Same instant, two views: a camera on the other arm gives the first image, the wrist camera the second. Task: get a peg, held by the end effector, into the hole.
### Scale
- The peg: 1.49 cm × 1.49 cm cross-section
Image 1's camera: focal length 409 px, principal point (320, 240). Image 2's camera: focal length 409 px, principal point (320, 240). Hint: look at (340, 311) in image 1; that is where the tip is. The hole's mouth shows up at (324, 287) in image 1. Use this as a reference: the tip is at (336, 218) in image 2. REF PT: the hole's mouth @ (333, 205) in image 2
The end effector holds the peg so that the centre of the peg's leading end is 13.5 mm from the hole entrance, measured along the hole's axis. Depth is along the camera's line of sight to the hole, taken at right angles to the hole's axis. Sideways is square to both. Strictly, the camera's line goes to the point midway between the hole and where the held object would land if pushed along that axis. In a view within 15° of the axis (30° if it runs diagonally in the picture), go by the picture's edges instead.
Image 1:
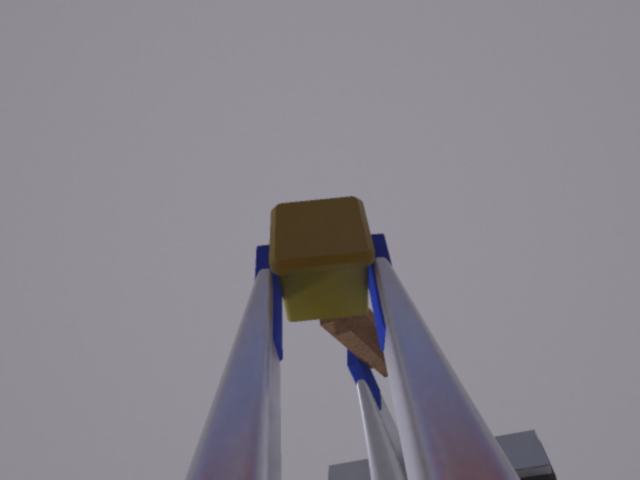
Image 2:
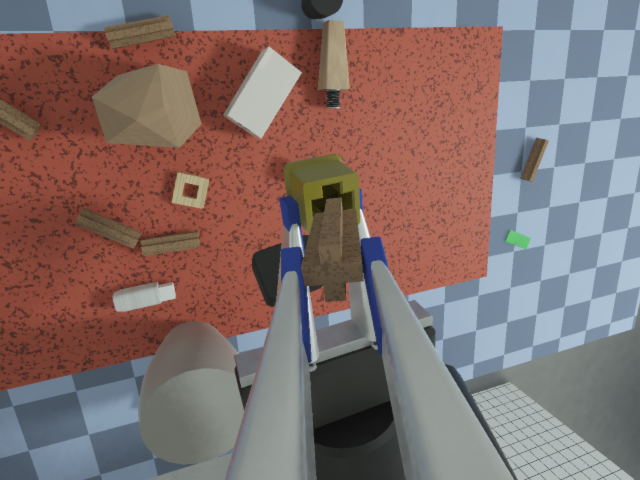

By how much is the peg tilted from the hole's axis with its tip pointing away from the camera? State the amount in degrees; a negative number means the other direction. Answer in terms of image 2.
22
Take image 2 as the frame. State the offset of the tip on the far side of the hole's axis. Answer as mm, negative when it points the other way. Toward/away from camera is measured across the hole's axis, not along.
-3.4
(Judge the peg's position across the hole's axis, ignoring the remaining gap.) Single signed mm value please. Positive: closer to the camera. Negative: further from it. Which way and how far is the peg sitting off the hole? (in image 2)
3.4
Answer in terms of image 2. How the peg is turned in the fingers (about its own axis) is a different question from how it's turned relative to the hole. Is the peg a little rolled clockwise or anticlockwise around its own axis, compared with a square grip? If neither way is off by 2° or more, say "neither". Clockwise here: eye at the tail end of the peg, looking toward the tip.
neither
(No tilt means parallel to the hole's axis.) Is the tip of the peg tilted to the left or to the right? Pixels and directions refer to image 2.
The tip is tilted to the right.
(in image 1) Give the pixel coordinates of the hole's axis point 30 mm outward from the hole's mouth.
(330, 345)
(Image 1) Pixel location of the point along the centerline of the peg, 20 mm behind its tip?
(362, 333)
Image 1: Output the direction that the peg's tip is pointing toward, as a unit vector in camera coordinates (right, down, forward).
[-0.43, -0.52, -0.74]
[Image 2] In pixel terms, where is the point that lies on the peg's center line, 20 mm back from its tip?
(334, 236)
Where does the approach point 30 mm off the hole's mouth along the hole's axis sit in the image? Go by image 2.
(366, 238)
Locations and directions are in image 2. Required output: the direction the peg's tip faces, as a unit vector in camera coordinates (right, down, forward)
[0.06, -0.33, 0.94]
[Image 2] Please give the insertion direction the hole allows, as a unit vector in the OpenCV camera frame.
[-0.34, -0.44, 0.83]
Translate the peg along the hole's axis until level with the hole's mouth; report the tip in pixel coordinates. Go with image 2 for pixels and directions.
(323, 204)
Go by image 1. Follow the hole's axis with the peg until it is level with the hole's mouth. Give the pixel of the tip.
(338, 283)
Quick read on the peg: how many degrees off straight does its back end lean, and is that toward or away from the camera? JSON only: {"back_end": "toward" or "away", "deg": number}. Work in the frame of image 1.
{"back_end": "away", "deg": 12}
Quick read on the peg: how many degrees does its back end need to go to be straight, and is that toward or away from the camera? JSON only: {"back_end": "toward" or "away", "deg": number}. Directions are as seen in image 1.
{"back_end": "toward", "deg": 12}
